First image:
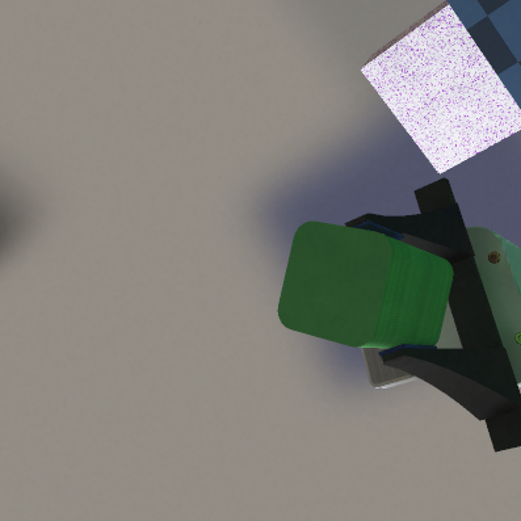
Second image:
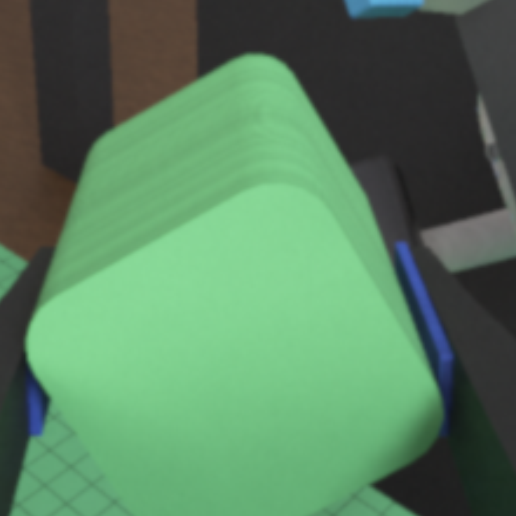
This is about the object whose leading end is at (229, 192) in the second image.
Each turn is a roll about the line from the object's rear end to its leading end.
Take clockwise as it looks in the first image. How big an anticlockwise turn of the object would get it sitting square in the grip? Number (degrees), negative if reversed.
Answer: 31
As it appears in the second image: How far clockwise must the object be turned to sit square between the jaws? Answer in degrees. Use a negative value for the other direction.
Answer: 31
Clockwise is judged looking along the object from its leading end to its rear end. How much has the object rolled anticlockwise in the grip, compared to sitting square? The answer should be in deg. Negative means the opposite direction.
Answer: -31
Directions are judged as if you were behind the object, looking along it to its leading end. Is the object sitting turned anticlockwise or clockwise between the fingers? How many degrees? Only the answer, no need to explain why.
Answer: 31° anticlockwise
